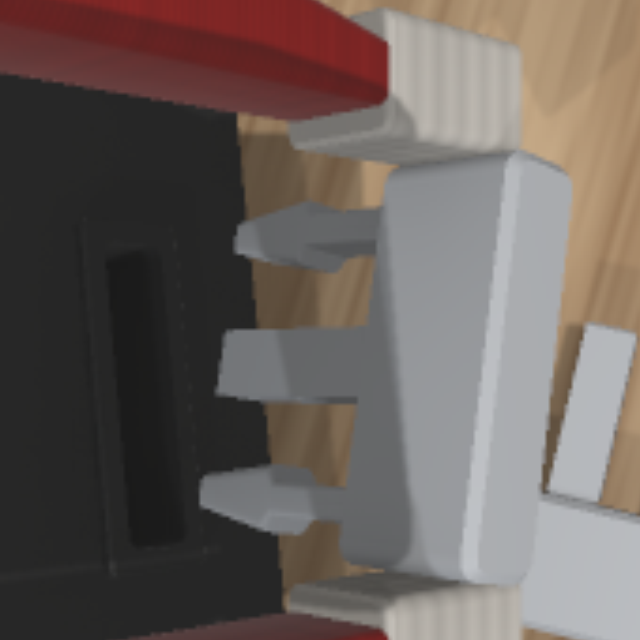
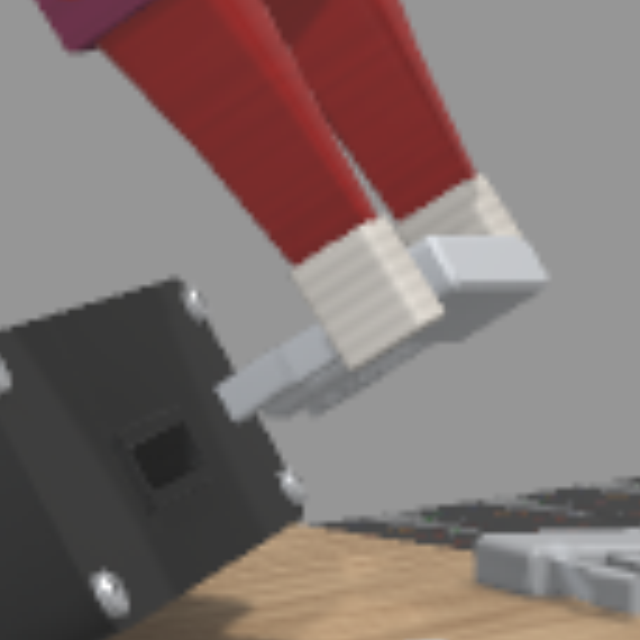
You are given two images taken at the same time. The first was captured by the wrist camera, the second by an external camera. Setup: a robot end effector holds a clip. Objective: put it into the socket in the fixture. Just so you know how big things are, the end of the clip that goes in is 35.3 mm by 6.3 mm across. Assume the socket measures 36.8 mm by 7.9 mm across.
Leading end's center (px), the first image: (241, 366)
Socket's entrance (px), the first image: (146, 394)
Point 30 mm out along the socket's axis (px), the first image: (319, 355)
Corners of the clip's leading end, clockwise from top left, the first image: (238, 221), (283, 235), (245, 511), (197, 506)
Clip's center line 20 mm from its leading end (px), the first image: (361, 366)
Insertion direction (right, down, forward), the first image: [-0.80, 0.15, 0.59]
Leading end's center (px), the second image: (268, 402)
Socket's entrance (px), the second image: (168, 454)
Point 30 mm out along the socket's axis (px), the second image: (337, 364)
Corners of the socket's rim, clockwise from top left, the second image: (128, 445), (183, 420), (206, 464), (152, 491)
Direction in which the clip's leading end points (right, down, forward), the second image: [-0.75, 0.50, 0.42]
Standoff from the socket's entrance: 18 mm
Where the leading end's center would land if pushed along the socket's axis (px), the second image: (169, 454)
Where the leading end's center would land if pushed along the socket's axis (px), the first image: (145, 388)

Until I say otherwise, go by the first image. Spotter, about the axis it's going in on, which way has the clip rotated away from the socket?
Clockwise

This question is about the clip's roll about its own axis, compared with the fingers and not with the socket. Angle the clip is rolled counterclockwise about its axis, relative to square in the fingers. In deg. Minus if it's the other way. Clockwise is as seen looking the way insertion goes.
-9

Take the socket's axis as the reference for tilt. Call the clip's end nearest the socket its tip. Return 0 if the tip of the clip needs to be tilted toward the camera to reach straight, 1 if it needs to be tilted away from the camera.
0

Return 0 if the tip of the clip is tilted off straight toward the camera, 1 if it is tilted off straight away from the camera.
1

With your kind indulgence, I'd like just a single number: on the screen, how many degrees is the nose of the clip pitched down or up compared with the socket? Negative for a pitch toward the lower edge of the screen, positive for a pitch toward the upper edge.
+8°

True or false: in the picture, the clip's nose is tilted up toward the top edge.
True
